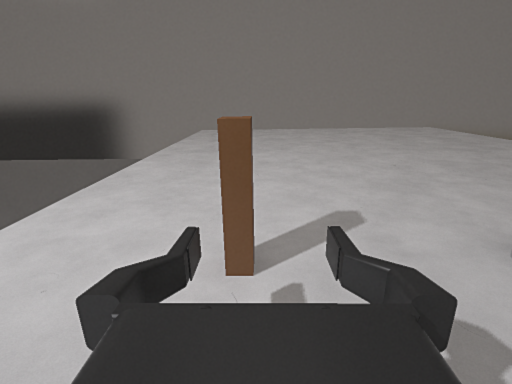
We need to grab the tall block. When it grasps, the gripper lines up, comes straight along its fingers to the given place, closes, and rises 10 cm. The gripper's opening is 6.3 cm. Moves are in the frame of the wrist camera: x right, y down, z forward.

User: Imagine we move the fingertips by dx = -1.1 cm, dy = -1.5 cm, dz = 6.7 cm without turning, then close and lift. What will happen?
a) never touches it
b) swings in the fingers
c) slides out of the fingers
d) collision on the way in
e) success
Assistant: e

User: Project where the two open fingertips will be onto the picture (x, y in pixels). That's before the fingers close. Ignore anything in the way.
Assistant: (203, 206) and (289, 205)

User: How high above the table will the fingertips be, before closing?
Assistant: 5.0 cm

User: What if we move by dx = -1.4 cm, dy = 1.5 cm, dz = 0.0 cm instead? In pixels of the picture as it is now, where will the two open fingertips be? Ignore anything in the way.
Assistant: (172, 271) and (297, 270)

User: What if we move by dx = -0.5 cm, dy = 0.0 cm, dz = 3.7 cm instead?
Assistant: (204, 231) and (304, 230)

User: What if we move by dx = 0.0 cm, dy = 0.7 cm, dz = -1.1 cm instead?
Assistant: (195, 261) and (332, 260)

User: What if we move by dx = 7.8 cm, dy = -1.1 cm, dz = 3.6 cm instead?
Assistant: (335, 214) and (436, 213)

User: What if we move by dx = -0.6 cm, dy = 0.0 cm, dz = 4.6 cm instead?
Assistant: (204, 229) and (299, 229)

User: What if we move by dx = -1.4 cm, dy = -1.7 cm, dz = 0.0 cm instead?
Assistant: (173, 207) and (298, 206)

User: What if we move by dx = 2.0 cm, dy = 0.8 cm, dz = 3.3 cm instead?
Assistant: (243, 245) and (346, 244)

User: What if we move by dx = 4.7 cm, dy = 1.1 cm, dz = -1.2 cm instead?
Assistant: (297, 270) and (435, 270)
